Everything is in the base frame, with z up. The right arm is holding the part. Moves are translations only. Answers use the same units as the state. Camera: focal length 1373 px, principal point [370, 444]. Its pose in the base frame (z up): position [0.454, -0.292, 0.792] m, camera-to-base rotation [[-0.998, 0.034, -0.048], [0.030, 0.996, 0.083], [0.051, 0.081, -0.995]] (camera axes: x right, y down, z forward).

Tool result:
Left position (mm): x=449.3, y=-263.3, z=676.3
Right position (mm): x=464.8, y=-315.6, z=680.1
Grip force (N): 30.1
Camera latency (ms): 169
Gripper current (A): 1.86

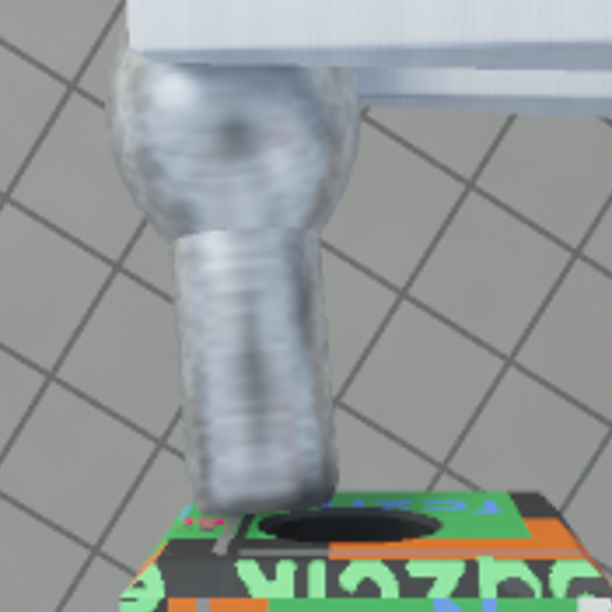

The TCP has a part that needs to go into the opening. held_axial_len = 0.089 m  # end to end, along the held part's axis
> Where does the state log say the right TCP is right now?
x=464.8, y=-315.6, z=680.1
